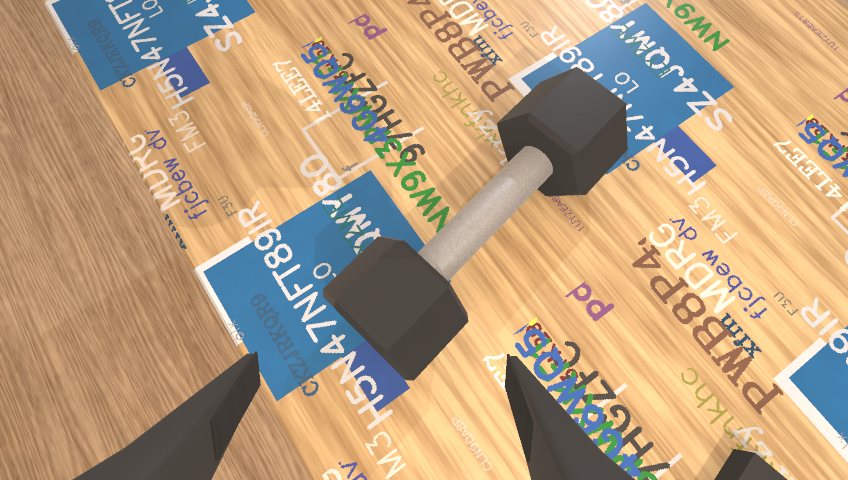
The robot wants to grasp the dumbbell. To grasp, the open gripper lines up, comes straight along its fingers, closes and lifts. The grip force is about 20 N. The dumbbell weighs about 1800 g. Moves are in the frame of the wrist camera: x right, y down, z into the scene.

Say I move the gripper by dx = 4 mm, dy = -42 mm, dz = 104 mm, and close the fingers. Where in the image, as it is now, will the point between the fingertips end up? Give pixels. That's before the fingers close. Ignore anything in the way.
[407, 236]

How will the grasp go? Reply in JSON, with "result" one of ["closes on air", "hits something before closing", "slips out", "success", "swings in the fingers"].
{"result": "slips out"}
